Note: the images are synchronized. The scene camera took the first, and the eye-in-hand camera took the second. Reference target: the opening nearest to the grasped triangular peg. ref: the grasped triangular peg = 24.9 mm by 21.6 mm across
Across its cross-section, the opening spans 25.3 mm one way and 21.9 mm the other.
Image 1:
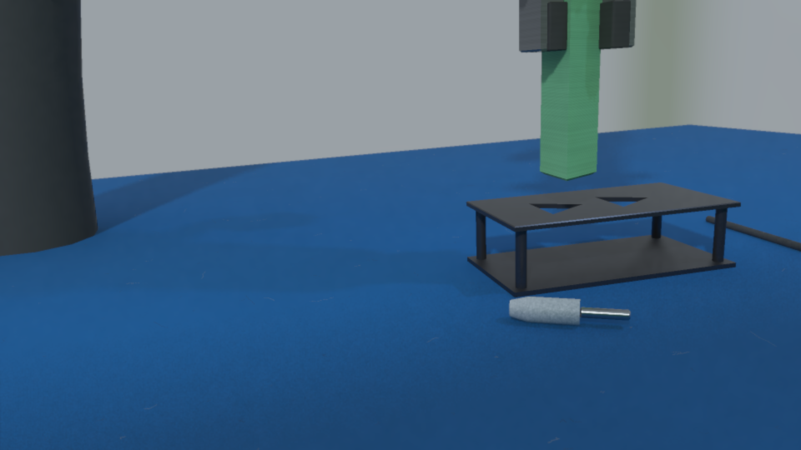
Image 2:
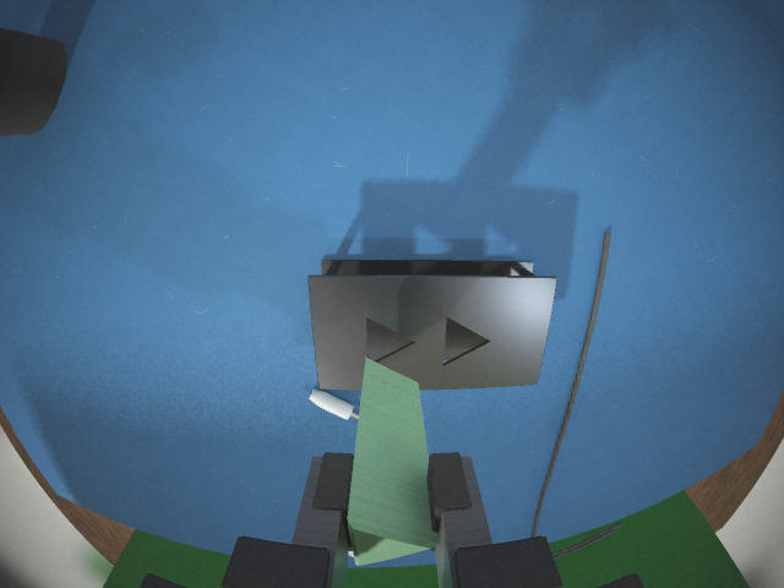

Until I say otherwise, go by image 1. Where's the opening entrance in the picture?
[554, 207]
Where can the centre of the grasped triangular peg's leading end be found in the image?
[567, 176]
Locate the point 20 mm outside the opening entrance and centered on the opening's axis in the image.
[555, 164]
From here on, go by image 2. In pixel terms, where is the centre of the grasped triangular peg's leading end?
[384, 381]
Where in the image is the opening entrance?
[383, 342]
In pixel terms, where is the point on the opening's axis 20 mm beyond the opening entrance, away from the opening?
[381, 365]
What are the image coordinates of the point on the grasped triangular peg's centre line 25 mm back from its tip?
[383, 418]
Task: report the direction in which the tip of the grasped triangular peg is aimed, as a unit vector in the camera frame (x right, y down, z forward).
[-0.01, -0.32, 0.95]
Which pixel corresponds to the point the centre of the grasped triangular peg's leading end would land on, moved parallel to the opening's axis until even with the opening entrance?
[384, 362]
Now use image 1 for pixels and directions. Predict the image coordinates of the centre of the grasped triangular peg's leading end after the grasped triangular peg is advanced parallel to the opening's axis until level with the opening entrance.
[566, 211]
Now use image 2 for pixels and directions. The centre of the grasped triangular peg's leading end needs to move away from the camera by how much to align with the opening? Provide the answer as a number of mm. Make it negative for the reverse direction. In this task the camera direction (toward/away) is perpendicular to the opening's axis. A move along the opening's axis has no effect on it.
-10.4
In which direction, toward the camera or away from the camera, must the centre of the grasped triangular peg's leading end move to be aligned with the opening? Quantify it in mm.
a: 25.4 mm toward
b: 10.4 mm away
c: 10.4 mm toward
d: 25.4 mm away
c
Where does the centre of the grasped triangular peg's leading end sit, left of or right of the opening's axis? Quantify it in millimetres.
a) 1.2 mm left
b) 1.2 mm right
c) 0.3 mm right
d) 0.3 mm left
b
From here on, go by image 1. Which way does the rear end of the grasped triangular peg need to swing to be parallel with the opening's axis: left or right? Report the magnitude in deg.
0°
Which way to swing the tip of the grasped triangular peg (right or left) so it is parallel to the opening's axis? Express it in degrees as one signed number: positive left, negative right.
0
